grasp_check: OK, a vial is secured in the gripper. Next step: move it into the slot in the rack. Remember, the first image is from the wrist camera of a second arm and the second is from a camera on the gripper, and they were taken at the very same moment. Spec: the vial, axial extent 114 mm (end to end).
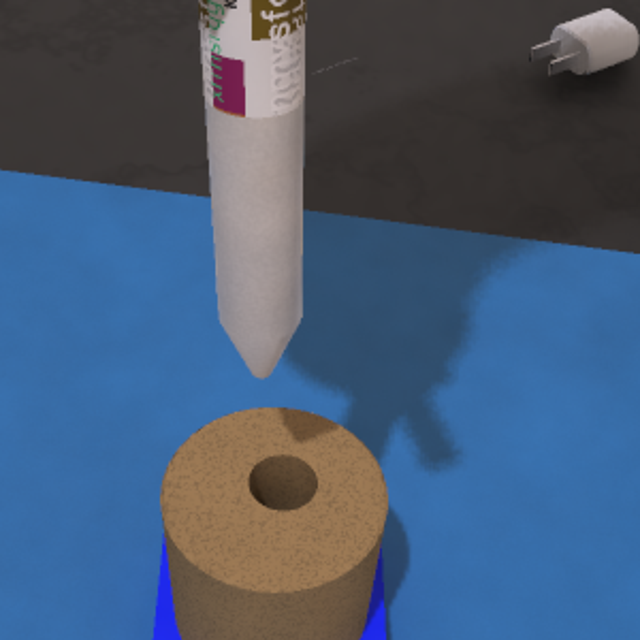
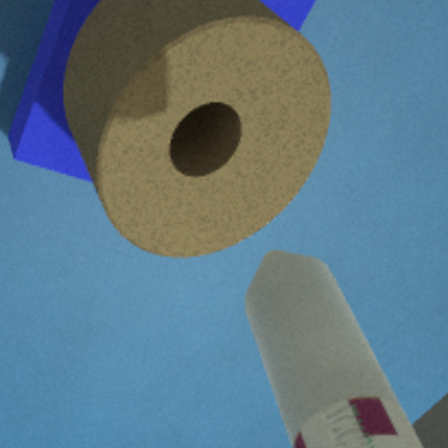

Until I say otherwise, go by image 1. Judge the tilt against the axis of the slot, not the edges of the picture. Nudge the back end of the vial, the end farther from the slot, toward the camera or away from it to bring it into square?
Toward the camera
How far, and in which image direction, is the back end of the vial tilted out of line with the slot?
1.8° to the left
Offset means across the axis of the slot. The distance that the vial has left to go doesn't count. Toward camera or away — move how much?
5.0 mm away from the camera.
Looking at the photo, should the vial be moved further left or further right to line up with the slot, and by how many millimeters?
Further right, 5.3 mm
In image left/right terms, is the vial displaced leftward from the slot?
Yes
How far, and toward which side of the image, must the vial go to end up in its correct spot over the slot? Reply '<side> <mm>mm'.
right 5.3mm
